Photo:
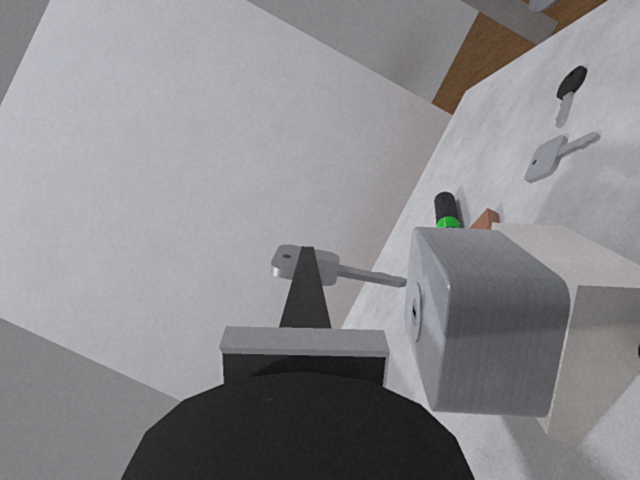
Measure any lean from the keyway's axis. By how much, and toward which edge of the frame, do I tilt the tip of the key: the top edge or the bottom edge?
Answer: 8° toward the top edge
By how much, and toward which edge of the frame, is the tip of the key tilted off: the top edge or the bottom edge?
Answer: 8° toward the bottom edge
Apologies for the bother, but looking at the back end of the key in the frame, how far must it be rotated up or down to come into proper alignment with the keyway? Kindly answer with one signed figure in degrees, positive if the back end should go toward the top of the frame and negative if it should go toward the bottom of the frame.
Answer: -8°
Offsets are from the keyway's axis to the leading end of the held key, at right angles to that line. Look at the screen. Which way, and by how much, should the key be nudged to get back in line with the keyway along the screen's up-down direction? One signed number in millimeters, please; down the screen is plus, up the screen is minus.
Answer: +12.4 mm
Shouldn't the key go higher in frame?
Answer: No
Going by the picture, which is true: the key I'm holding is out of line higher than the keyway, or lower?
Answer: higher
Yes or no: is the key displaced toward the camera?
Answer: Yes
